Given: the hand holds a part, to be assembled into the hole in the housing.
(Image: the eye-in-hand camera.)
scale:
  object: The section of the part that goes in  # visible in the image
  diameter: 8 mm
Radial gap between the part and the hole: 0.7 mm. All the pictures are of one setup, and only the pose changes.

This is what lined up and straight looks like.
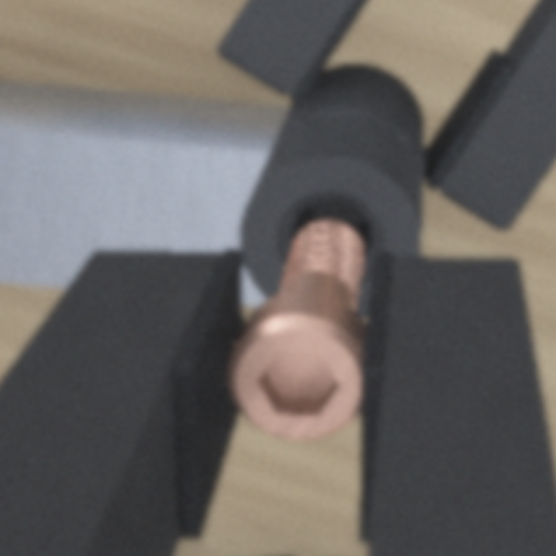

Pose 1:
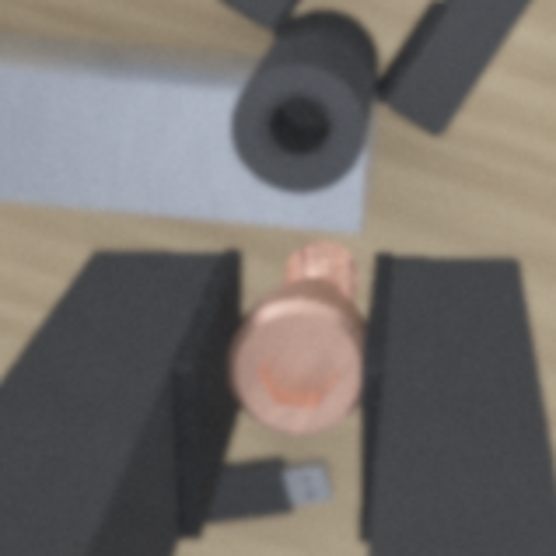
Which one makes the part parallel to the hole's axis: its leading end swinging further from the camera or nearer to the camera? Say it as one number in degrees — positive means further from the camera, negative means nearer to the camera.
-8
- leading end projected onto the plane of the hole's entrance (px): [353, 140]

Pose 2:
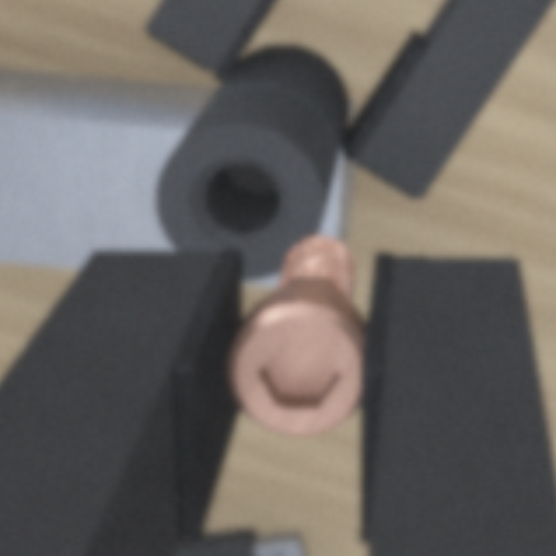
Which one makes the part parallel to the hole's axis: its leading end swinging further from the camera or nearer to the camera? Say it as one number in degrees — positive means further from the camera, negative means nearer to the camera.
-7
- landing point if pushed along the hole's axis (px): [331, 222]
